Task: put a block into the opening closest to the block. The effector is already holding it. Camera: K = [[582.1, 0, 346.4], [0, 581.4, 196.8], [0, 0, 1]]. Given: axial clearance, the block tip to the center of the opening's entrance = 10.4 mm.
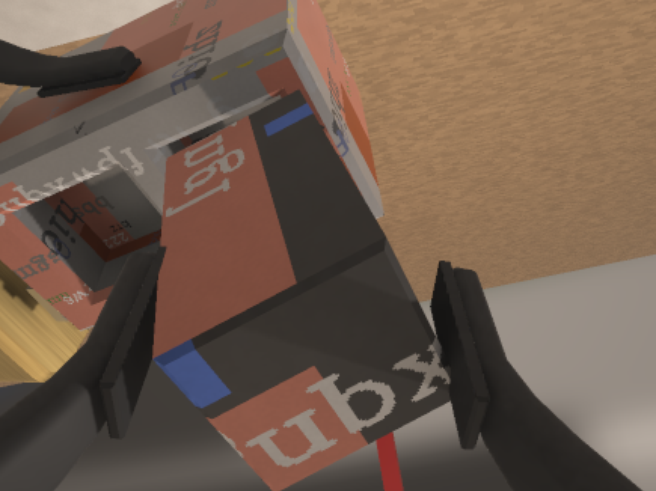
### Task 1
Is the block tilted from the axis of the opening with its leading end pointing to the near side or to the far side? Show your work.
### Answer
Leading end at [267, 179]
50 mm back along its center line: [315, 347]
If it were straight, that would be at [252, 398]
The difference has a component of 44.9 px to the near side
At about 4.88 px/mm, that's 44.9 / 4.88 = 9.2 mm
Its rear end leans asin(9.2 / 50) = 11° that way, so its leading end points to the far side
Final answer: Far side
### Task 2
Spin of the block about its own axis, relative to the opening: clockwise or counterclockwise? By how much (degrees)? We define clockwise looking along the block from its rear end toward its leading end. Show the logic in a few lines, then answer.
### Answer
Across its leading end, its midline runs from [209, 210] to [325, 149]
Matched to the opening, that would run from [209, 210] to [324, 148]
So it's rolled about 1° clockwise
Final answer: Clockwise, 1 degree
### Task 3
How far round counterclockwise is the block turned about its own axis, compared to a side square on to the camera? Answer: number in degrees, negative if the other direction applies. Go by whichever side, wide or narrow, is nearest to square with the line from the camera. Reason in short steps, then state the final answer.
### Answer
Across its leading end, its midline runs from [209, 210] to [325, 149]
Square to the camera, that would run from [202, 197] to [329, 162]
So it's rolled about 13° counterclockwise
Final answer: 13
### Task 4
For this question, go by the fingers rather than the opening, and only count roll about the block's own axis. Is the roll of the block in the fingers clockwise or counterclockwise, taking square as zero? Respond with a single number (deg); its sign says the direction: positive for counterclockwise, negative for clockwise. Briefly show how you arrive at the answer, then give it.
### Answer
Across its leading end, its midline runs from [209, 210] to [325, 149]
Square in the fingers, that would run from [199, 181] to [330, 178]
So it's rolled about 29° counterclockwise
Final answer: 29
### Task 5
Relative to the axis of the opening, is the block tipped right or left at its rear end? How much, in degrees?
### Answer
Right, 8 degrees
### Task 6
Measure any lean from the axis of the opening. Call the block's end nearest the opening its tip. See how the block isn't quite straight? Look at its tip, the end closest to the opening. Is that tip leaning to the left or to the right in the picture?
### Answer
Left
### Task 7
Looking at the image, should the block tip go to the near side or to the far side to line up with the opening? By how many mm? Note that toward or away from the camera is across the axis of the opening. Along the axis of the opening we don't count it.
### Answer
Far side, 7.4 mm
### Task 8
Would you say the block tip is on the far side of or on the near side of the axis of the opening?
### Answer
Near side
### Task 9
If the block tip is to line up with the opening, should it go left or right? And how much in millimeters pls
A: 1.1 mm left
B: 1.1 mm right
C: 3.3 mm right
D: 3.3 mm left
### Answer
D
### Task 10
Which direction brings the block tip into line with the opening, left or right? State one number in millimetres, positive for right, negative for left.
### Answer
-3.3
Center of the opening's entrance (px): [251, 178]
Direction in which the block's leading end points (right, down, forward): [-0.24, -0.45, 0.86]
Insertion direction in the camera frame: [-0.07, -0.60, 0.80]
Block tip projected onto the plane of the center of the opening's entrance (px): [269, 151]
